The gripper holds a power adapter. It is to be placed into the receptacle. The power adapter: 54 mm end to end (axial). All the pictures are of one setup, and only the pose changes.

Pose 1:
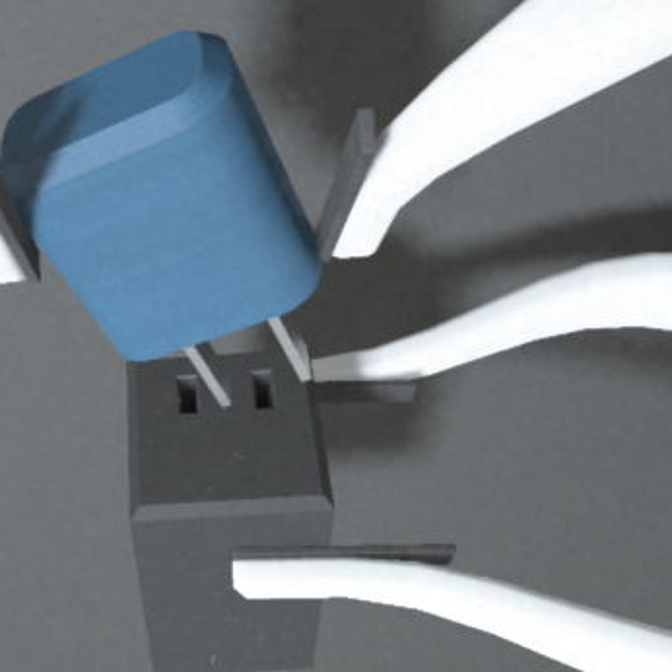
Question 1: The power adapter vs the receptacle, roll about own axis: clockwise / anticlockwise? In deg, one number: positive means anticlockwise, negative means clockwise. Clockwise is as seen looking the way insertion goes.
0

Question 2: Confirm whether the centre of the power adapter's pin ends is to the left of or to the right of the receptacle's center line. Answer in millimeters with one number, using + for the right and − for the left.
6

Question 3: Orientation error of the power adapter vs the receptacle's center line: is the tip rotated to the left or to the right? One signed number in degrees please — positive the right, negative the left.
22

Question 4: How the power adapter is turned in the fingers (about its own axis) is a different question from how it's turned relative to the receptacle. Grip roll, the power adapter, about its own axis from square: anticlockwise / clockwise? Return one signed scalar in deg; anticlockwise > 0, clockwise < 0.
0

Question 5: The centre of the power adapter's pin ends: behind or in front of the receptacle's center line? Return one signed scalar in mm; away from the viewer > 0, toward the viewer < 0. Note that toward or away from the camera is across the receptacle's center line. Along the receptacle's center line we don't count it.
-9

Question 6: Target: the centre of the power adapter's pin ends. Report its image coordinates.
[265, 379]

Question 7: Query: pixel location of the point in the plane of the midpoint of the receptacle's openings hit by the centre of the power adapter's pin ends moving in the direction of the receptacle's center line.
[263, 433]

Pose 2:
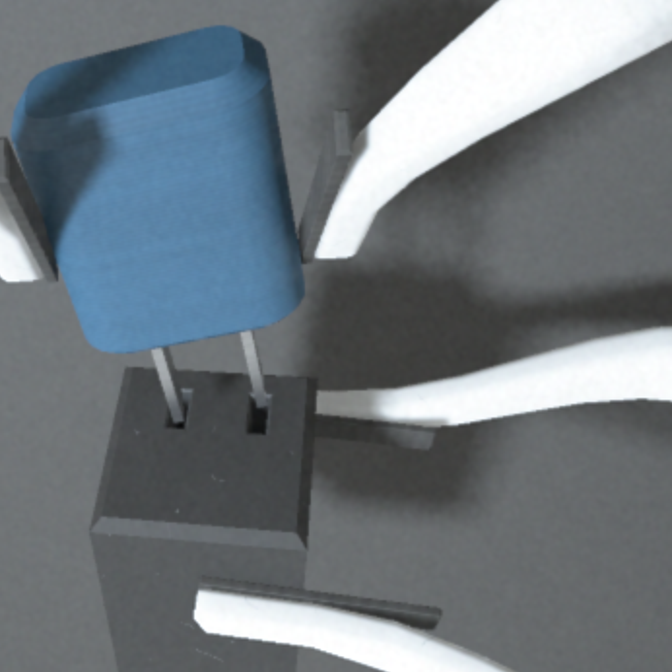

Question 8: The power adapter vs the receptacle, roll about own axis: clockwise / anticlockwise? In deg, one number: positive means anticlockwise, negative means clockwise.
10

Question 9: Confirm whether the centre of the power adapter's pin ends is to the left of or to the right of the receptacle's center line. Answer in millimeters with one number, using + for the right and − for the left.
0

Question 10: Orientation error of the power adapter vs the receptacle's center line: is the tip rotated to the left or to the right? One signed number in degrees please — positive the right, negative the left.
10

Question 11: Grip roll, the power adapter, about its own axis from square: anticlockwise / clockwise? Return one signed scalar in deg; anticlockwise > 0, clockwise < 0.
0

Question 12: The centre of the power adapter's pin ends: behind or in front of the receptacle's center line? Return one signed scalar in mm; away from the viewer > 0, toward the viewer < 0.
-3

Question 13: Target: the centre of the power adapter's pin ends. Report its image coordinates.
[219, 401]

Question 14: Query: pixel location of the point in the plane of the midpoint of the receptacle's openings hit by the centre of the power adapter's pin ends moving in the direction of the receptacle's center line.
[220, 426]

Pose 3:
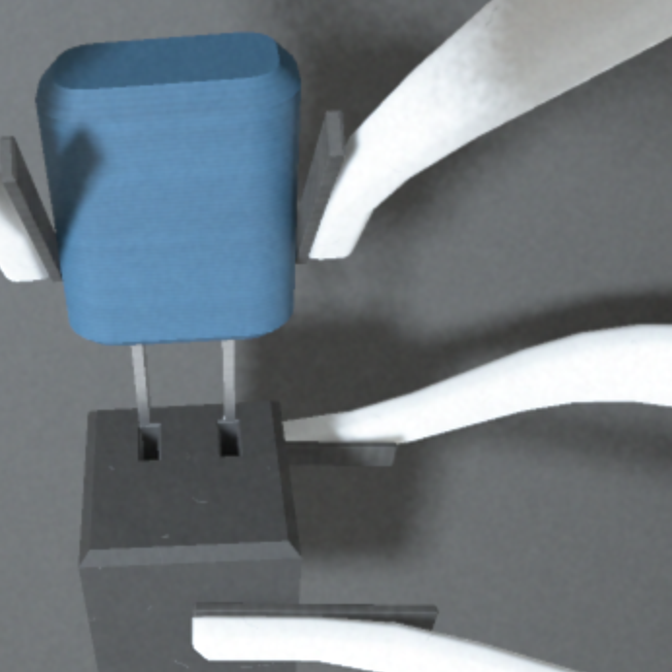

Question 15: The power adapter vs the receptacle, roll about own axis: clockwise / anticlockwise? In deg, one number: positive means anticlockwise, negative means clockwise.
-1

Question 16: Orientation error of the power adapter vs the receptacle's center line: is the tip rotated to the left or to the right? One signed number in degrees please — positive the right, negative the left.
0

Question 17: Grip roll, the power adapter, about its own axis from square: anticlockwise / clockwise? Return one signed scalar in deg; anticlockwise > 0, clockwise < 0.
-1

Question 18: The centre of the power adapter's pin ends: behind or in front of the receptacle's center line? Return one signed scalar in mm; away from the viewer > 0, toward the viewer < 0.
-2

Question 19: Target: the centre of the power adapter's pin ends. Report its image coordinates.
[187, 411]

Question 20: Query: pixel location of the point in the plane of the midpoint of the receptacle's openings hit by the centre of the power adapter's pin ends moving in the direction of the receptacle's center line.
[189, 450]

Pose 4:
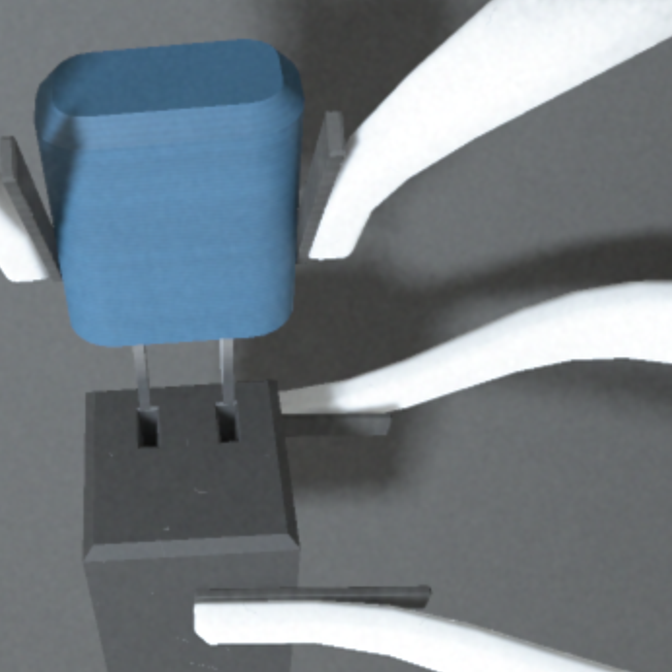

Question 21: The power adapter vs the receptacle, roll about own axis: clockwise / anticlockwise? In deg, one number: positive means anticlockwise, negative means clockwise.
0

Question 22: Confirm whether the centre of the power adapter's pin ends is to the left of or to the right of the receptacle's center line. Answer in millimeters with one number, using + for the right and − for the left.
0

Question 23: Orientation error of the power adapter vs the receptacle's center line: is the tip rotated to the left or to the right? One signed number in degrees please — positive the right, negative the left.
0

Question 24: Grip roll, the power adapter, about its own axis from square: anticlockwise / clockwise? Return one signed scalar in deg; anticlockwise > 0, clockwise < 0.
0

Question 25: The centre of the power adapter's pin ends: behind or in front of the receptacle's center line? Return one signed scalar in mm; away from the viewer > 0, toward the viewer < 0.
0

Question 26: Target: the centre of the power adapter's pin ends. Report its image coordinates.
[186, 393]

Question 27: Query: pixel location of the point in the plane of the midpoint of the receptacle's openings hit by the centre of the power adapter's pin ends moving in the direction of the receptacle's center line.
[188, 424]

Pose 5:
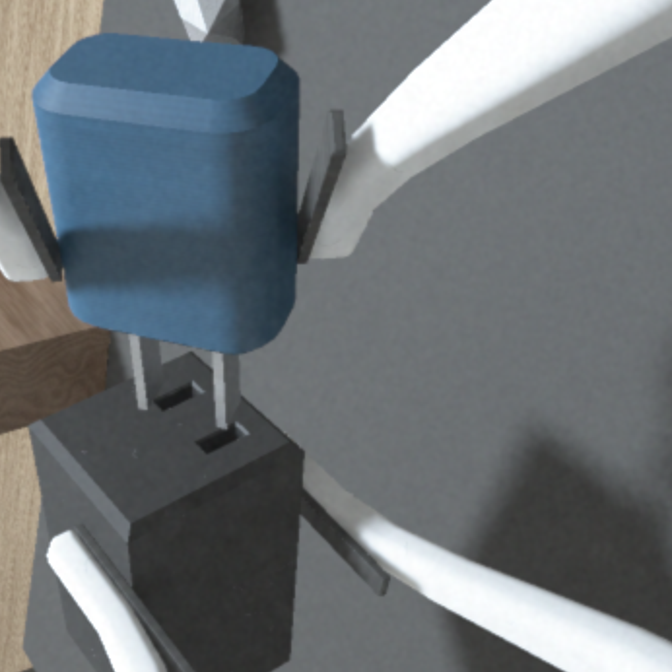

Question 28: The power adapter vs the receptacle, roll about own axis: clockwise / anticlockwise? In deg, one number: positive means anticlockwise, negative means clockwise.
34

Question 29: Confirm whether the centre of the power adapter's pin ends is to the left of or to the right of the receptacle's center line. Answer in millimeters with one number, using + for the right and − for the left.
-1

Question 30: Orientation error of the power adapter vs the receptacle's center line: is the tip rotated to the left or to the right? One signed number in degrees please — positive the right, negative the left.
2

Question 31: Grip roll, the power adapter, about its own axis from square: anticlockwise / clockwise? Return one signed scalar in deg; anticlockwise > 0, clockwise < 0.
-25

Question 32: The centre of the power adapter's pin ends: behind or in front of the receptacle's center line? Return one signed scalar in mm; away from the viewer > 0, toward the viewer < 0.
-9

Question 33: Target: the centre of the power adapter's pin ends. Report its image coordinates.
[189, 406]

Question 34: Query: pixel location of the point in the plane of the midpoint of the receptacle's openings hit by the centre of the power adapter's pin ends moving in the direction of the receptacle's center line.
[191, 454]

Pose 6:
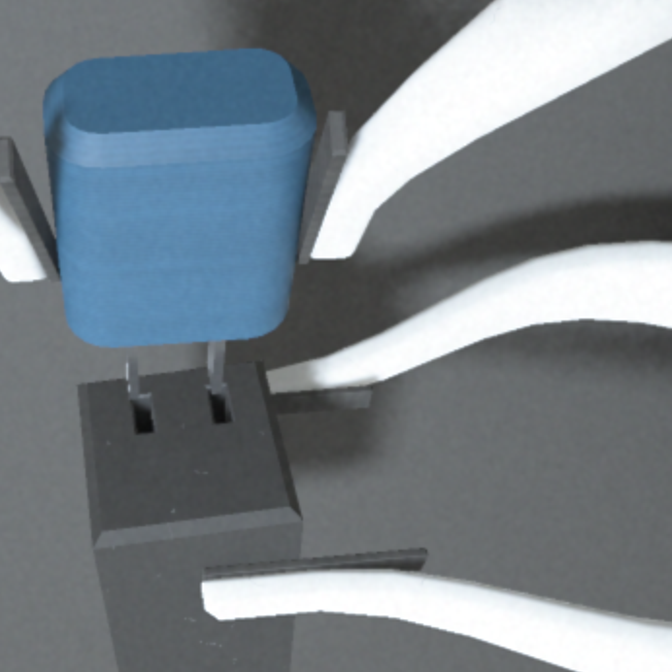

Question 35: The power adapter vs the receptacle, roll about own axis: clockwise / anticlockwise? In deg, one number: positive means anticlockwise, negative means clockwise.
-2

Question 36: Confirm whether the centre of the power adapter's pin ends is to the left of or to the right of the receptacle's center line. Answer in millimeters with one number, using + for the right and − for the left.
-1

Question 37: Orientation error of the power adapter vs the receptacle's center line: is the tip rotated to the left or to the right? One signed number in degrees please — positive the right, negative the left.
-3

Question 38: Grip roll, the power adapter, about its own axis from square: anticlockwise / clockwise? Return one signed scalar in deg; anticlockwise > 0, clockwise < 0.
2

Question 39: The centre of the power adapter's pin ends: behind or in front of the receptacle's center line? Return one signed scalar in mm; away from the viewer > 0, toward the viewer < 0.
-2

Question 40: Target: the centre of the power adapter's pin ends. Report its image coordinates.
[173, 381]

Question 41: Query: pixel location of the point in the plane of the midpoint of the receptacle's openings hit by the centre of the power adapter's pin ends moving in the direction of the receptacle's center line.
[176, 418]
